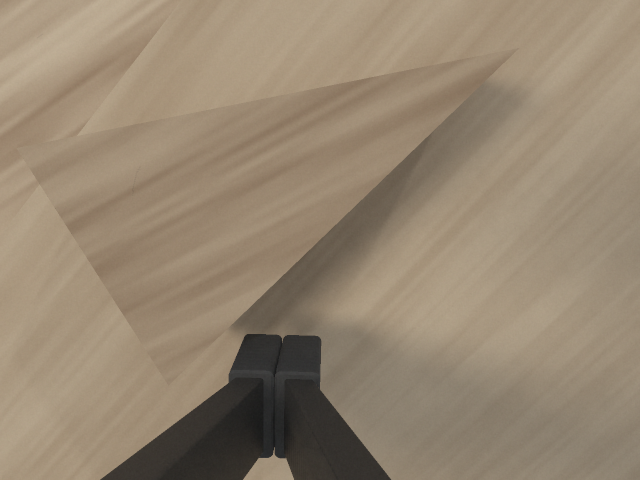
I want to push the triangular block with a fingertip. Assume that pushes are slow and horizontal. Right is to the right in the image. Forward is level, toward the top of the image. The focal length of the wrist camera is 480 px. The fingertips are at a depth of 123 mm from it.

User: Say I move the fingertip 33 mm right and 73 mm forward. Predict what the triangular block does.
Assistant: It slides, and turns counterclockwise by about 15° (seen from above).

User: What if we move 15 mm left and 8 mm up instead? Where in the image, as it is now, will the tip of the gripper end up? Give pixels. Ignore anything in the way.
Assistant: (219, 387)
